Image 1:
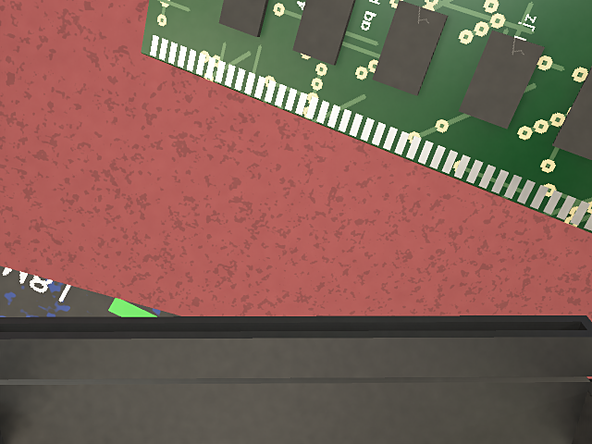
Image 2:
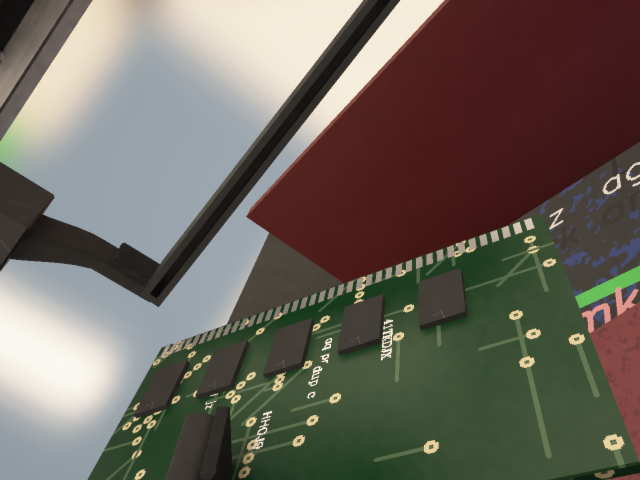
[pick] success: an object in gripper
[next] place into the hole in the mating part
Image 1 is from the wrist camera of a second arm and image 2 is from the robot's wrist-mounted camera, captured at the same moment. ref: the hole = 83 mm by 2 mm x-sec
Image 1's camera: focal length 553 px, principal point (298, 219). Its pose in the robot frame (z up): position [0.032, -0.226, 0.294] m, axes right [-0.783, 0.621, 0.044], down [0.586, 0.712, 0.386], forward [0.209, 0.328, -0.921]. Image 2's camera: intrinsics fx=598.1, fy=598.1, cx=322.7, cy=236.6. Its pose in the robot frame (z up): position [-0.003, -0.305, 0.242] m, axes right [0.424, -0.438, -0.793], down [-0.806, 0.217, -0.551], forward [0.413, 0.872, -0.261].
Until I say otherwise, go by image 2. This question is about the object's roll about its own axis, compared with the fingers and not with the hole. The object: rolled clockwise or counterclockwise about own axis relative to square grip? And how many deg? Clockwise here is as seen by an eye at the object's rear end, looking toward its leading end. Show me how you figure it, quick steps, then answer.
Across its leading end, its midline runs from (170, 347) to (532, 220)
Square in the fingers, that would run from (137, 272) to (539, 310)
So it's rolled about 29° counterclockwise
So: counterclockwise, 29°
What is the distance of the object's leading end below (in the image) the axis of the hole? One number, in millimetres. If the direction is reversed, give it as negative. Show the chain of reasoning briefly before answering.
Leading end at (331, 291), hole at (262, 155)
Gap along the axis ≈ 20.3 mm
Pushed straight in, it lands at (326, 256)
Its miss has a component of 100.7 px toward the bottom of the picture
Scale that way ≈ 4.38 px/mm
Offset = 100.7 / 4.38 = 23.0 mm
So: 23.0
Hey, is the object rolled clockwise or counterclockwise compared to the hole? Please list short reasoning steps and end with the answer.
Across its leading end, its midline runs from (170, 347) to (532, 220)
Matched to the hole, that would run from (222, 395) to (480, 148)
So it's rolled about 24° clockwise
So: clockwise
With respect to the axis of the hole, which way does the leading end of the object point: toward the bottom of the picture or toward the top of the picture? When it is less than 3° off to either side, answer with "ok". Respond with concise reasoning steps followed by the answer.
Leading end at (331, 291)
30 mm back along its center line: (306, 404)
If it were straight, that would be at (341, 370)
The difference has a component of 36.9 px toward the bottom of the picture
At about 5.86 px/mm, that's 36.9 / 5.86 = 6.3 mm
Its rear end leans asin(6.3 / 30) = 12° that way, so its leading end points toward the top of the picture
So: up
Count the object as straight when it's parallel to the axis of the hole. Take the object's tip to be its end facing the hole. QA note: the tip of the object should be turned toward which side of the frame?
Left
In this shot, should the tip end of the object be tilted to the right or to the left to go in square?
It should be tilted to the left.
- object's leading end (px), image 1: (346, 134)
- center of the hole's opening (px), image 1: (290, 326)
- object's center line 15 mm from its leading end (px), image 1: (376, 43)
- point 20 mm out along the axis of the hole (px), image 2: (256, 175)
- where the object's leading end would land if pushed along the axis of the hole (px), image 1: (341, 242)
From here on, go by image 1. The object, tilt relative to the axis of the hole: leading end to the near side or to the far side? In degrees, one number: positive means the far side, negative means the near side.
-1
